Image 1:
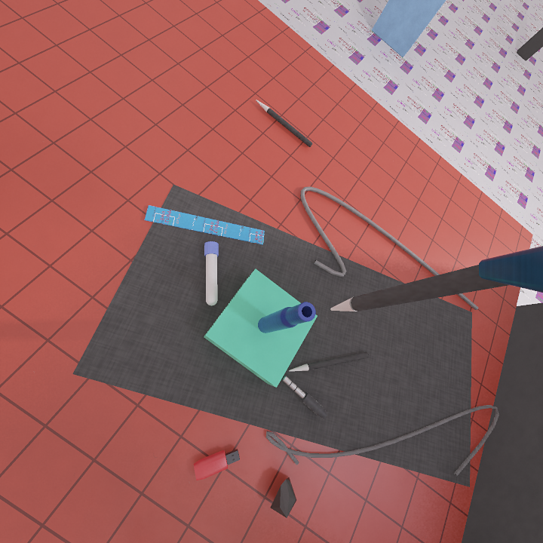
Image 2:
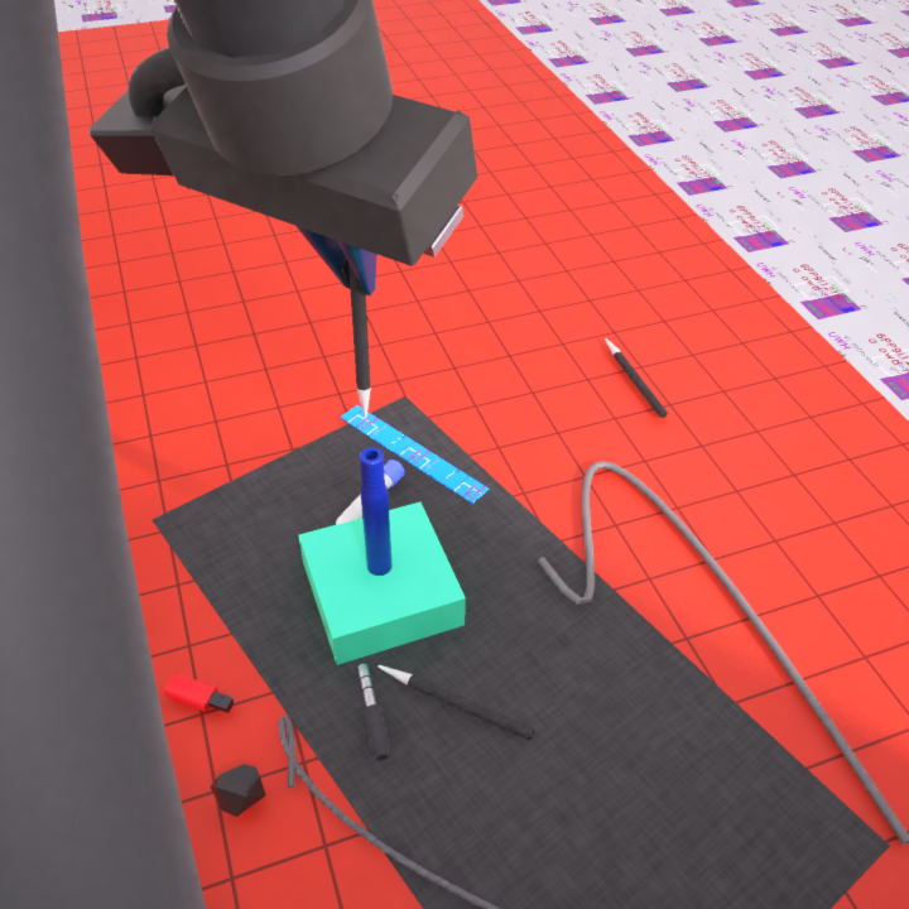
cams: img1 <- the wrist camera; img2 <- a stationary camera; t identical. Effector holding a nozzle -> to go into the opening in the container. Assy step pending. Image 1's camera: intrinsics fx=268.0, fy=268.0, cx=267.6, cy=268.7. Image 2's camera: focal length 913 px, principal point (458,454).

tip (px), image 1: (331,309)
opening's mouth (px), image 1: (307,311)
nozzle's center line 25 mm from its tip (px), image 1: (360,303)
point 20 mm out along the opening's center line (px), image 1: (321,307)
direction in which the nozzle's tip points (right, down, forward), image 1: [-0.32, 0.25, 0.91]
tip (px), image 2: (365,416)
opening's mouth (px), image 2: (371,455)
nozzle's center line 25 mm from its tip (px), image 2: (363,381)
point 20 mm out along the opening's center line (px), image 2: (369,428)
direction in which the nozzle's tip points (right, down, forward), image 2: [-0.03, 0.67, 0.74]
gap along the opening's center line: 31.4 mm
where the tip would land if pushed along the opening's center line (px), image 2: (368,458)
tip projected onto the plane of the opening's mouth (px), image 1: (307,316)

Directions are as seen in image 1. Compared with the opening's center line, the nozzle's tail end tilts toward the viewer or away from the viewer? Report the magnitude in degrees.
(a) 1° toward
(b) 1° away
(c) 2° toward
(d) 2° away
d

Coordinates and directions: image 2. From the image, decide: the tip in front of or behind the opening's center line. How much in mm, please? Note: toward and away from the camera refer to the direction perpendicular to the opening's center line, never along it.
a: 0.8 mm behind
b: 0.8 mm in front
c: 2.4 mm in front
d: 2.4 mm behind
c
